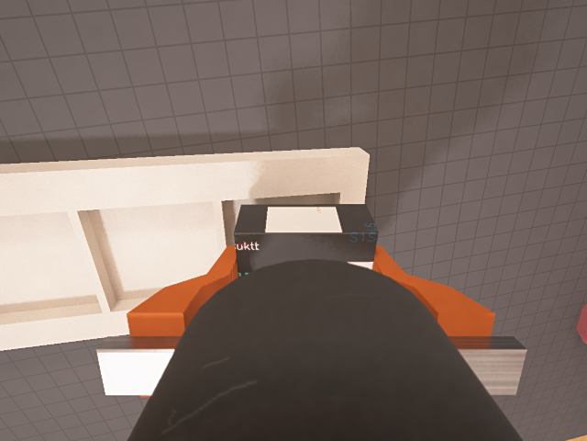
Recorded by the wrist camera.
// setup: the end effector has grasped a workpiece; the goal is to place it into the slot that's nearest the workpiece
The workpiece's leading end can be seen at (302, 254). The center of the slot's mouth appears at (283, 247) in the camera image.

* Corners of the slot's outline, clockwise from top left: (221, 200), (340, 192), (333, 286), (231, 298)
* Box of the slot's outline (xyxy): [221, 192, 340, 298]
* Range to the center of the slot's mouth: 14.7 cm
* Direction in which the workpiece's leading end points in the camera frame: [-0.02, -0.51, 0.86]
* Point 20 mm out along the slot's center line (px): (290, 274)
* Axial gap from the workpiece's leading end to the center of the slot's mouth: 7.2 mm
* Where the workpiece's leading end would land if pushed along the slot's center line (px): (299, 245)
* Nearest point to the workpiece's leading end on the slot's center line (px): (285, 256)

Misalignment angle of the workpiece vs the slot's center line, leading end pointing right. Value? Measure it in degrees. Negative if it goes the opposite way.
9.8

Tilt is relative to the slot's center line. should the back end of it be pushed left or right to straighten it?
right
